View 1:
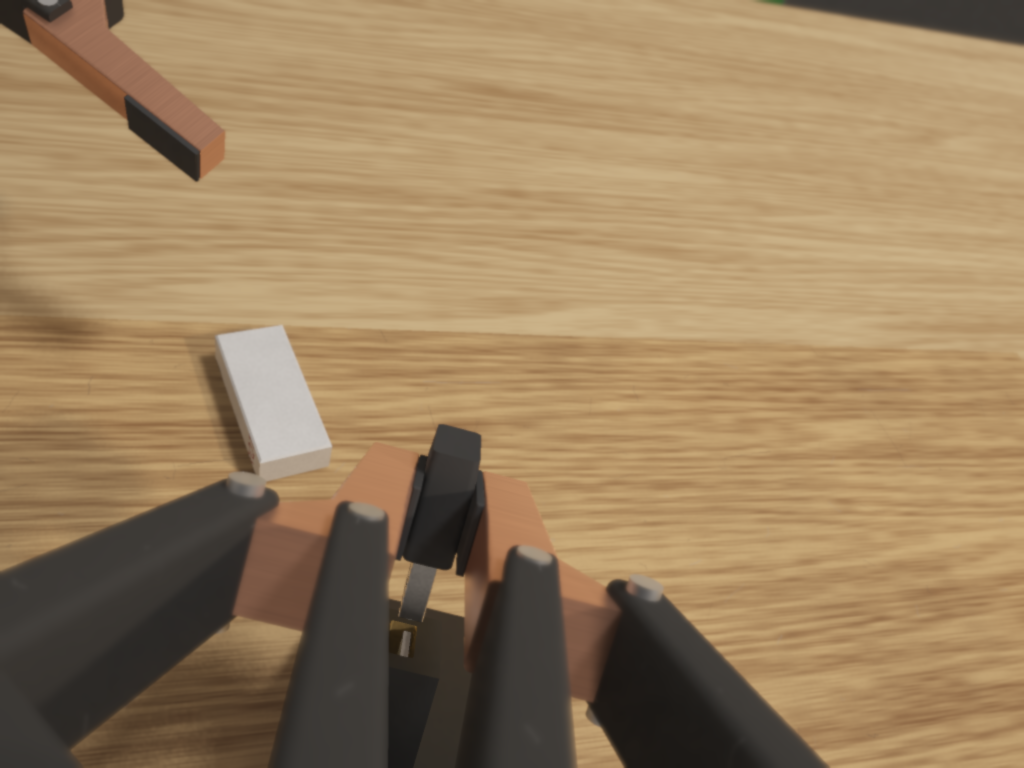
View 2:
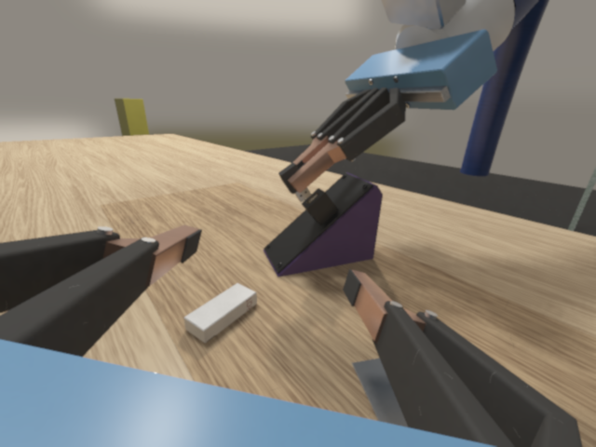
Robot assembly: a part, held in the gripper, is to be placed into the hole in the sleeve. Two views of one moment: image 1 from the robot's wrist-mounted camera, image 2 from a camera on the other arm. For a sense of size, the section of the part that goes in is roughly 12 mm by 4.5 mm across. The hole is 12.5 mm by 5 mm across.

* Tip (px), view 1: (413, 603)
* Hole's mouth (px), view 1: (402, 638)
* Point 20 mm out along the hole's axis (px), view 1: (431, 535)
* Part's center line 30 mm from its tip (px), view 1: (454, 455)
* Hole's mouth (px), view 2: (312, 198)
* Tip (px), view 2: (305, 198)
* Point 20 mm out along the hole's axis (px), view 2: (300, 182)
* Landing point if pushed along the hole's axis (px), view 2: (308, 201)
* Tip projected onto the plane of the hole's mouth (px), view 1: (406, 626)

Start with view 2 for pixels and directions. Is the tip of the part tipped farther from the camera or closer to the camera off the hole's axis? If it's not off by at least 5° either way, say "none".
none

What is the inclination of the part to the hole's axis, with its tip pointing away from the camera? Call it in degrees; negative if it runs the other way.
-0.1

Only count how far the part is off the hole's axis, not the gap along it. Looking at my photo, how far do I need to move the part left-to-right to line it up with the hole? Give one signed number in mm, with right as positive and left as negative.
+5 mm

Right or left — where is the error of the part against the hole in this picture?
Left

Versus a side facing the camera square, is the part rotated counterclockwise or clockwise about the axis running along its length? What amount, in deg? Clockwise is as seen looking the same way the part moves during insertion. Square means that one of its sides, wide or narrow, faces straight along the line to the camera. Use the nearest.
Hard to tell from this view: probably between 16.0° clockwise and 19.0° counterclockwise. I'd look again from closer, or from another side.

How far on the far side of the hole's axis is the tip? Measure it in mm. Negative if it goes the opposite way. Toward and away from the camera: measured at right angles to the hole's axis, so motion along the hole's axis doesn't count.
0
